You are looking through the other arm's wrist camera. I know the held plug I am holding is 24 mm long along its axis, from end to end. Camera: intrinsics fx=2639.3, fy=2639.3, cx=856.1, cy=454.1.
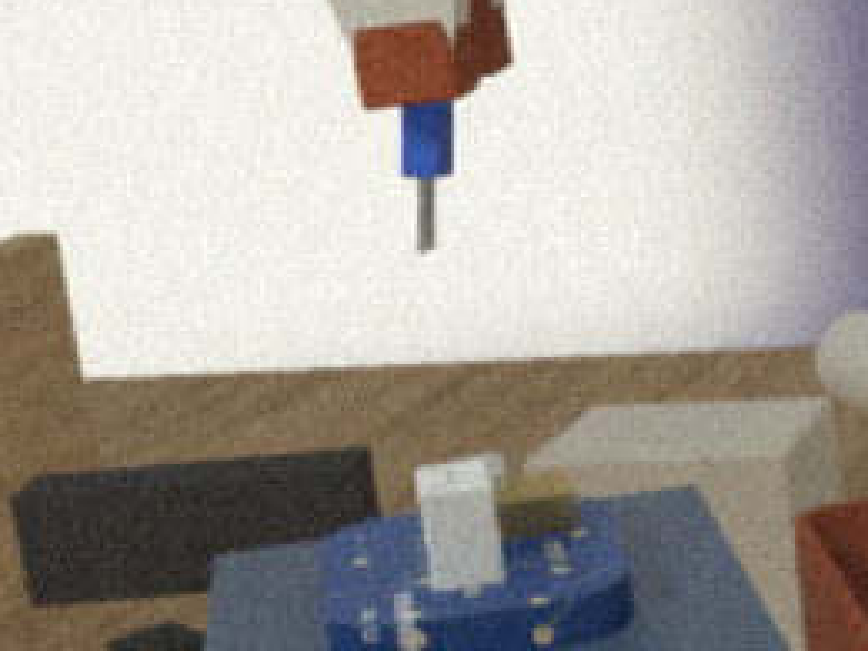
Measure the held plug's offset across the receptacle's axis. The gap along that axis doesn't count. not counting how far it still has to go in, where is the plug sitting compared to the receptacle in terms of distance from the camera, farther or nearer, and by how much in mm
farther, 65 mm
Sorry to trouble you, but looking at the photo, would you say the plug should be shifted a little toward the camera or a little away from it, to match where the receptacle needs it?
toward
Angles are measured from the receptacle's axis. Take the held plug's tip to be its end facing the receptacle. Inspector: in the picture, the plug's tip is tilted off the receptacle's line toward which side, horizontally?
Left
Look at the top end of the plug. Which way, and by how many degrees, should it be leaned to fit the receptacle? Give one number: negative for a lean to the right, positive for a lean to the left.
+9°
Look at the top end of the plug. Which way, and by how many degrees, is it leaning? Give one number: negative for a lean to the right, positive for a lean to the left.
-9°
